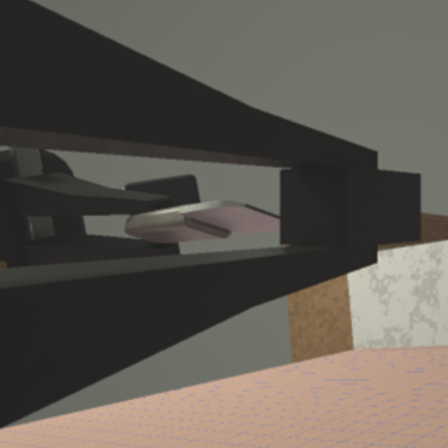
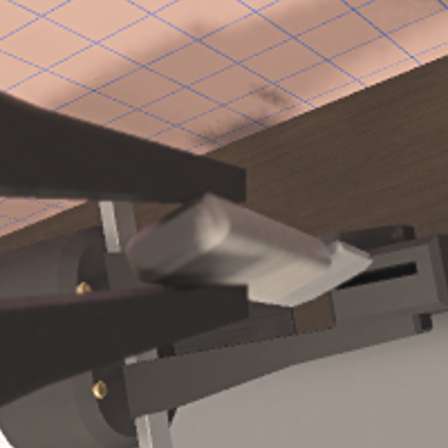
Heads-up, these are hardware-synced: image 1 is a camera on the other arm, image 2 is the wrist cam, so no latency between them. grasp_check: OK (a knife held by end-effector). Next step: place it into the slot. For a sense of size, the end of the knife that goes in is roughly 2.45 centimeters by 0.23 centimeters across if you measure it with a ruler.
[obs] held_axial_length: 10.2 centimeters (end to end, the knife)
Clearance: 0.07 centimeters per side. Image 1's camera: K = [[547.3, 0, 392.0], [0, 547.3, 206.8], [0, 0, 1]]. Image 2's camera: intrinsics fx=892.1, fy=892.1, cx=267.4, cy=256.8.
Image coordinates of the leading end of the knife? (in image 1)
(268, 213)

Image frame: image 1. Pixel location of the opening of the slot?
(314, 215)

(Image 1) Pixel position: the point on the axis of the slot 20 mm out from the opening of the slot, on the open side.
(265, 214)

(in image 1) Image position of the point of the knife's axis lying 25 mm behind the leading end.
(229, 218)

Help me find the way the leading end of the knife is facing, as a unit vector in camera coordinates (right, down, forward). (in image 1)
[0.69, -0.08, -0.72]

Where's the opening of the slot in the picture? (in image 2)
(374, 275)

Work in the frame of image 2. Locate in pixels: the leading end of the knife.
(337, 282)

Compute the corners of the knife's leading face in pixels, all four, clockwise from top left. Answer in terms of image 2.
(311, 295), (362, 266), (364, 270), (313, 298)

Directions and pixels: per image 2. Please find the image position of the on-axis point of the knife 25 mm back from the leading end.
(310, 275)

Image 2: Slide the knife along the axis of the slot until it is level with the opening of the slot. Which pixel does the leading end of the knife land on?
(362, 280)

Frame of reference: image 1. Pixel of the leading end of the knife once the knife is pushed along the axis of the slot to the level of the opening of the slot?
(305, 213)

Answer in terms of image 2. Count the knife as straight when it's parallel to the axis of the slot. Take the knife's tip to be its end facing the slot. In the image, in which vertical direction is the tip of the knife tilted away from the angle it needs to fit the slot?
Down

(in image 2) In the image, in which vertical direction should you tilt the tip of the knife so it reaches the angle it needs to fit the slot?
Up

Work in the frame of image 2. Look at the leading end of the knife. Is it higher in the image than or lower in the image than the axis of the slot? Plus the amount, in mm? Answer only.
lower, 0.8 mm

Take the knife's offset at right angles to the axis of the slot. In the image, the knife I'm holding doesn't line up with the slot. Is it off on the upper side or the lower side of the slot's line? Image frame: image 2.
lower

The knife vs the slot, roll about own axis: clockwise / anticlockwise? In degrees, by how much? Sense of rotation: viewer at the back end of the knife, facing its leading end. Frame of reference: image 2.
anticlockwise, 19°

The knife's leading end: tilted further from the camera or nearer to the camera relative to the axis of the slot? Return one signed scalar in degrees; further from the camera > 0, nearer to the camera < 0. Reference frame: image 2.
+13

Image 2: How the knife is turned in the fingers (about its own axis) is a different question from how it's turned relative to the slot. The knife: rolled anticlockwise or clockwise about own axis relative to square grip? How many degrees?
anticlockwise, 29°

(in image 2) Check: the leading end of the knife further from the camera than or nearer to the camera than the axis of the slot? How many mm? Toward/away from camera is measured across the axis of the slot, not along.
further, 3.8 mm

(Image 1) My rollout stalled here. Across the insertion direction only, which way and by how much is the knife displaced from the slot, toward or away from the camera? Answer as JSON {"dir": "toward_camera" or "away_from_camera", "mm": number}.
{"dir": "toward_camera", "mm": 3.9}

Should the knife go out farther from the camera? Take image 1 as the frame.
Yes
